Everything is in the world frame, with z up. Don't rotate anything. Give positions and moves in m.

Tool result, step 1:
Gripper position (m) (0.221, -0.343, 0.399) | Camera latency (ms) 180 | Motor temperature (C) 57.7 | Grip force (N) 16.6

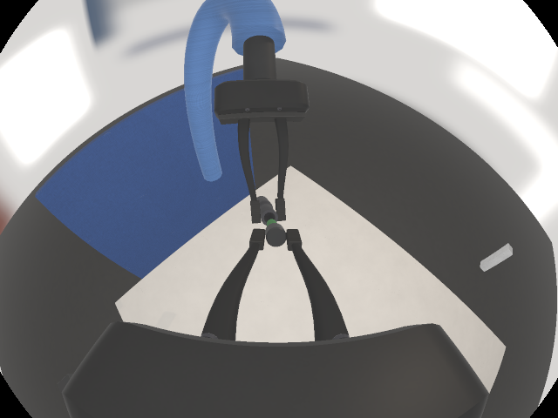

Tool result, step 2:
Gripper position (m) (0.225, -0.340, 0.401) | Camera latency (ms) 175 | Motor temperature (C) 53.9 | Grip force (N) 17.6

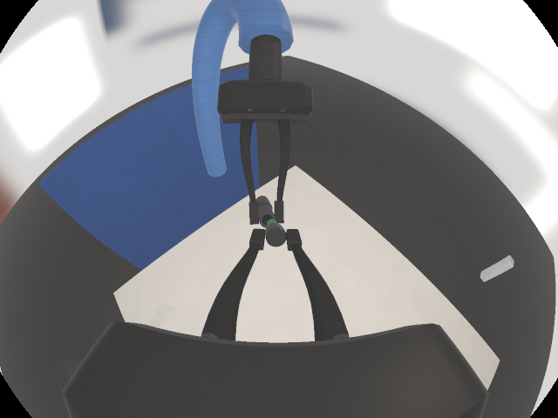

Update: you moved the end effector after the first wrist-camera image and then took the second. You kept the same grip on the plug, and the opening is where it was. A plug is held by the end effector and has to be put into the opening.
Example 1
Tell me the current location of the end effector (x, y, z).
(0.225, -0.340, 0.401)
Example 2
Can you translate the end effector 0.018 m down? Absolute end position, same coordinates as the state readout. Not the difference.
(0.225, -0.340, 0.383)
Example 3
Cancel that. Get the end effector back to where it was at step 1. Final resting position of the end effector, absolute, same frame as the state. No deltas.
(0.221, -0.343, 0.399)
